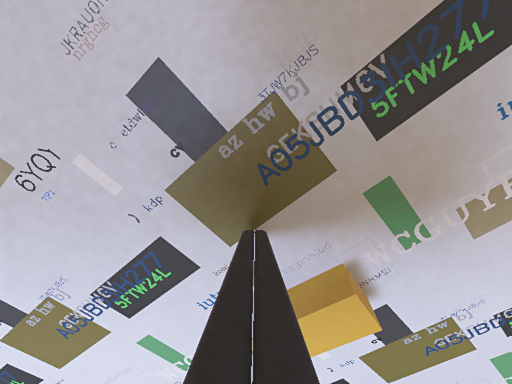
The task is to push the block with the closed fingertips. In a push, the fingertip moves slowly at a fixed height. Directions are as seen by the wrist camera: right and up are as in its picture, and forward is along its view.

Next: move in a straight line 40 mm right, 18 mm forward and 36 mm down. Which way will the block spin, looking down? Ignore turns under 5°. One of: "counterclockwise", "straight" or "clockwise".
clockwise

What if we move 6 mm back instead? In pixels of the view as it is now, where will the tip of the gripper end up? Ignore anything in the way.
(254, 238)

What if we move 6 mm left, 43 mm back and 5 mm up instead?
(230, 246)

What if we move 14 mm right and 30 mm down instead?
(288, 305)
